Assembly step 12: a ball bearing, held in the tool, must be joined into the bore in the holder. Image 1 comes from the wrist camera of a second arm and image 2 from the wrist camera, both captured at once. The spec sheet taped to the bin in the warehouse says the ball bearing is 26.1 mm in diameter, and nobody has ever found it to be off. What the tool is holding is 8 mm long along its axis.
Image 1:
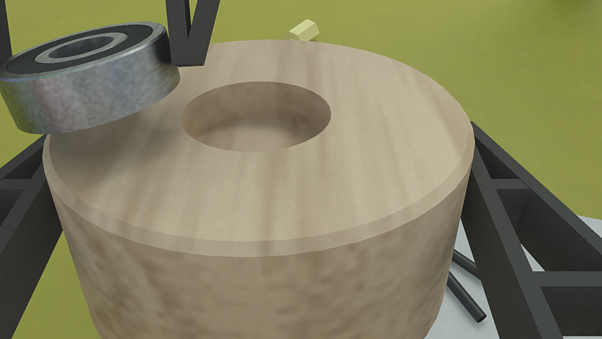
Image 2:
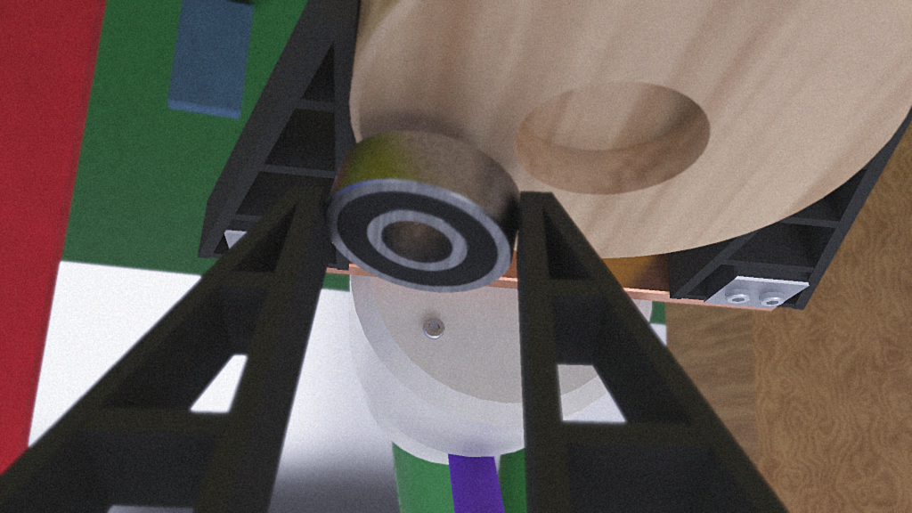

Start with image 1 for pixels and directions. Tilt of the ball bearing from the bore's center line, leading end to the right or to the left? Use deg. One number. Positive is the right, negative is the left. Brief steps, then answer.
Leading end at [100, 96]
10 mm back along its center line: [77, 35]
If it were straight, that would be at [86, 36]
The difference has a component of 10.6 px to the left
At about 7.0 px/mm, that's 10.6 / 7.0 = 1.5 mm
Its back end leans asin(1.5 / 10) = 9° that way, so its leading end points to the right
Answer: 9
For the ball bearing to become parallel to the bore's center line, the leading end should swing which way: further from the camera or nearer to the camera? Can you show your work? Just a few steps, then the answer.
Leading end at [100, 96]
10 mm back along its center line: [77, 35]
If it were straight, that would be at [86, 36]
The difference has a component of 2.5 px further from the camera
At about 2.3 px/mm, that's 2.5 / 2.3 = 1.1 mm
Its back end leans asin(1.1 / 10) = 6° that way, so its leading end points nearer to the camera
Answer: further
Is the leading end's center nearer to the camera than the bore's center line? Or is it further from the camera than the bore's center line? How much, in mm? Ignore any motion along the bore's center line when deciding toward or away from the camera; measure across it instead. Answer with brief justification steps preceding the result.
Image 1: leading end at [100, 96], bore at [256, 112]
Image 2: leading end at [429, 194], bore at [610, 143]
Let g be the gap along the axis, d the offset away from image 1's camera, and s the offset to the right in image 1
s ≈ -25.2 mm
In image 1 it looks 3.6 mm out along the axis: 0.89 g + 0.46 d + 0.07 s = 3.6
In image 2 it looks 4.6 mm out along the axis: 0.82 g - 0.57 d + 0.06 s = 4.6
Solving: g = 6.6 mm, d = -1.2 mm
Answer: 1.2 mm nearer
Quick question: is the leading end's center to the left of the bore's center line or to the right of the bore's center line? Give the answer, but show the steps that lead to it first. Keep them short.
Leading end at [100, 96], bore at [256, 112]
Gap along the axis ≈ 6.6 mm
Pushed straight in, it lands at [108, 132]
Its miss has a component of 148.8 px to the left
Scale that way ≈ 5.9 px/mm
Offset = 148.8 / 5.9 = 25.2 mm
Answer: left
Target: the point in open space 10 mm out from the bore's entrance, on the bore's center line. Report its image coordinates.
[253, 59]
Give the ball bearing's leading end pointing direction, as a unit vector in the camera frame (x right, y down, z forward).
[0.17, 0.86, 0.48]
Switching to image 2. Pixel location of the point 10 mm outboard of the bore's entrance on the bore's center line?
[614, 205]
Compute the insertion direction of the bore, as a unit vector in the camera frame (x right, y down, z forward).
[0.03, -0.89, 0.46]
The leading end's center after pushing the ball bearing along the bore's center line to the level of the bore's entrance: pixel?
[431, 155]
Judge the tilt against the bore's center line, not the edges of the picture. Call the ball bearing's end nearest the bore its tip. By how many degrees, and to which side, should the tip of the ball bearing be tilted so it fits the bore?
9° to the left
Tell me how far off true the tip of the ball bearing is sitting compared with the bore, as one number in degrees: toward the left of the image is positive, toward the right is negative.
-9°
